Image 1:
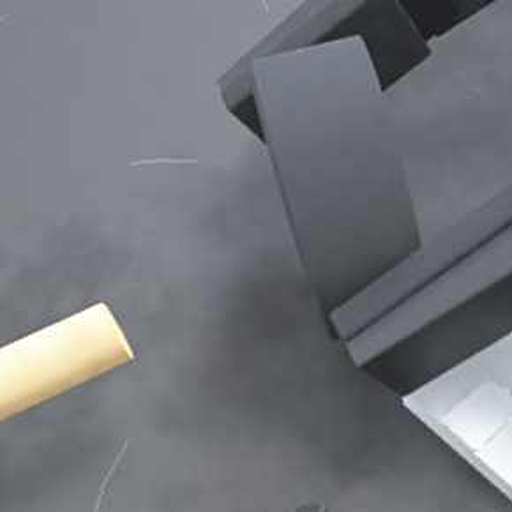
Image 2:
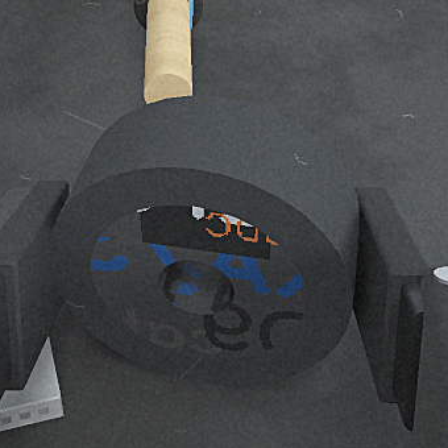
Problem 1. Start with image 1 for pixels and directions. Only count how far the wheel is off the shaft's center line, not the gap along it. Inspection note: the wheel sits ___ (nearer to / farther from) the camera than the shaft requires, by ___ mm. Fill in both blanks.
Farther from, 5.7 mm
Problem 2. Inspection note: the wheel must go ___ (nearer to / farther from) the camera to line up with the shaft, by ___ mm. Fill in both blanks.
Nearer to, 5.7 mm
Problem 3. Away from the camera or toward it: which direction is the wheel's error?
Away from the camera.
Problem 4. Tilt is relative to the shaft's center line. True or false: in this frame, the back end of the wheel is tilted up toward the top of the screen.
False
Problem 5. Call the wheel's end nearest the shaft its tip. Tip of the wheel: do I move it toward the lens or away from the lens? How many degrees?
Toward the lens, 9°
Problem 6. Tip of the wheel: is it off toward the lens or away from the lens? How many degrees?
Away from the lens, 9°
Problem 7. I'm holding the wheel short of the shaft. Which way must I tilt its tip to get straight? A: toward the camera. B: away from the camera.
A
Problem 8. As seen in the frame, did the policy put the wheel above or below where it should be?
Above
